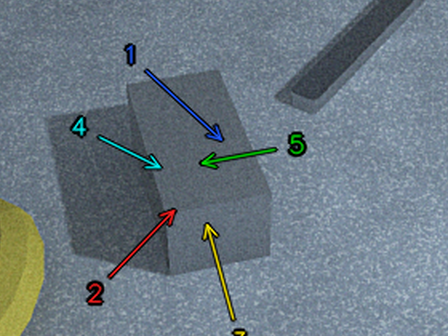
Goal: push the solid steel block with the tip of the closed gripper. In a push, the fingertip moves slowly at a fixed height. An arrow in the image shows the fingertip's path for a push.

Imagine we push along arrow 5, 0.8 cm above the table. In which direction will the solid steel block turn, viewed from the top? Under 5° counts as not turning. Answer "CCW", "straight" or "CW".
CCW
